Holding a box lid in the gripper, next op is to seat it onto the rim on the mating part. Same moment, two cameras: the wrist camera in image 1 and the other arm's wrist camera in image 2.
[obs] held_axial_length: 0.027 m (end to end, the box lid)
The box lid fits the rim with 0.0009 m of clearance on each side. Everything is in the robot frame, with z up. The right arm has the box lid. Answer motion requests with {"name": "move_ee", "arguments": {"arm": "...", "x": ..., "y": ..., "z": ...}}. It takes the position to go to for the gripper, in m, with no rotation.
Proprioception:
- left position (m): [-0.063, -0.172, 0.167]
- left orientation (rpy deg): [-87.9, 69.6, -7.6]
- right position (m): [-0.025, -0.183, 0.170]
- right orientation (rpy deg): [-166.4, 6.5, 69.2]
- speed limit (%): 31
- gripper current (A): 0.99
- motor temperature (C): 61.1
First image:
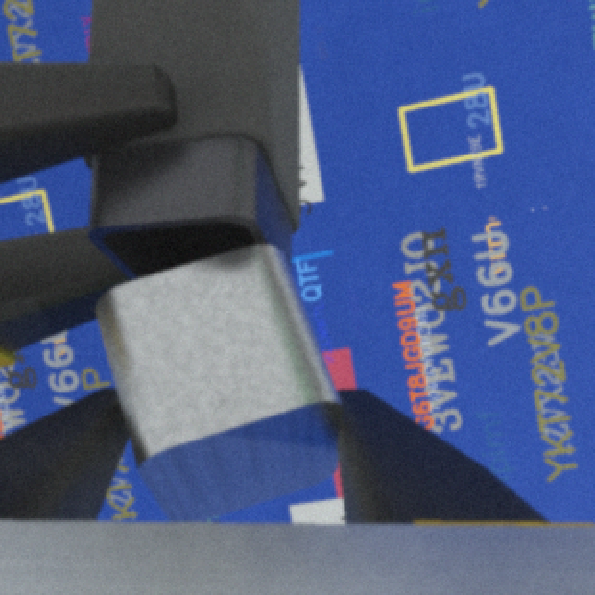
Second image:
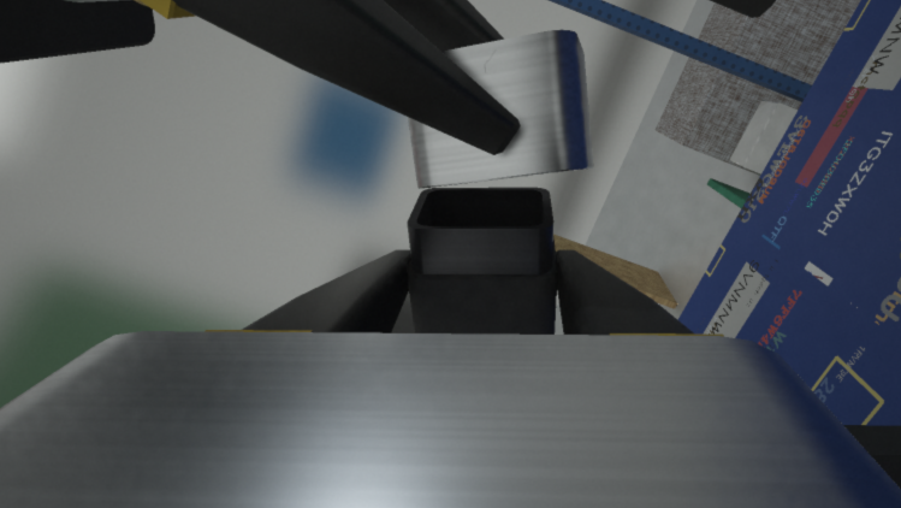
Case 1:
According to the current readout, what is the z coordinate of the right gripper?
0.170
